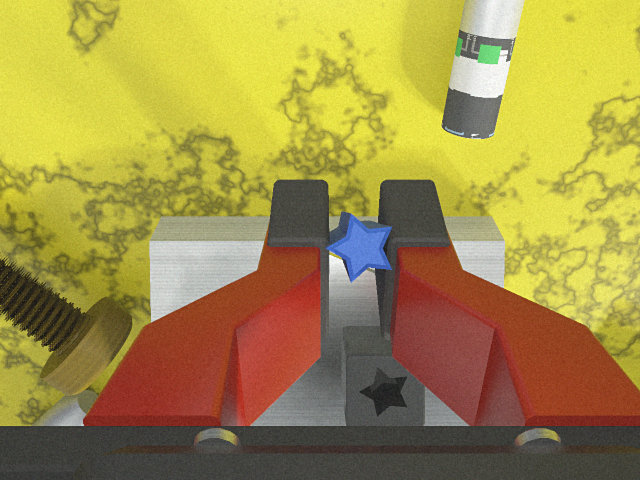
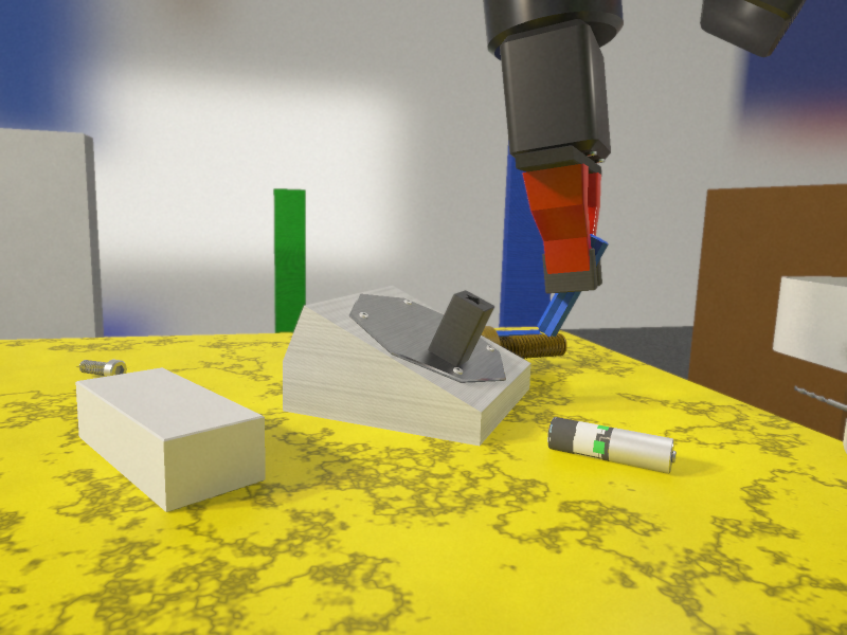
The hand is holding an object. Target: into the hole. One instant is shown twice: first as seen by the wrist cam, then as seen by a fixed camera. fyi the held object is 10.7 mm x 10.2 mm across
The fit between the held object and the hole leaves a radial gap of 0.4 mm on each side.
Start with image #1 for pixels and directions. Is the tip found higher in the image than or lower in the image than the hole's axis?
higher
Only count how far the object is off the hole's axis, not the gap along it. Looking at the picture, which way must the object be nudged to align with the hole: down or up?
Down
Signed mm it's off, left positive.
8.8 mm
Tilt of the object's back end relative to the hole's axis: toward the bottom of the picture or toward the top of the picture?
up
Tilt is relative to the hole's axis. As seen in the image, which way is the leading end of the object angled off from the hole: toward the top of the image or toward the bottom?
bottom
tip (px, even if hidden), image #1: (348, 234)
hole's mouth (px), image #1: (385, 391)
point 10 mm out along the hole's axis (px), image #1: (390, 405)
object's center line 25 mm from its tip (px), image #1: (354, 239)
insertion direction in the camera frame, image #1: [0.00, -0.08, 1.00]
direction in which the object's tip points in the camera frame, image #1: [0.00, -0.05, 1.00]
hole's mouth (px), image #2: (474, 300)
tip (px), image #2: (545, 332)
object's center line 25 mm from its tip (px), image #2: (570, 288)
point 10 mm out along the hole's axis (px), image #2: (483, 282)
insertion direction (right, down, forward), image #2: [-0.40, 0.87, 0.29]
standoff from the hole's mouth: 0.3 mm
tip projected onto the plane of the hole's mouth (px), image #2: (544, 333)
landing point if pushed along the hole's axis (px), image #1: (348, 234)
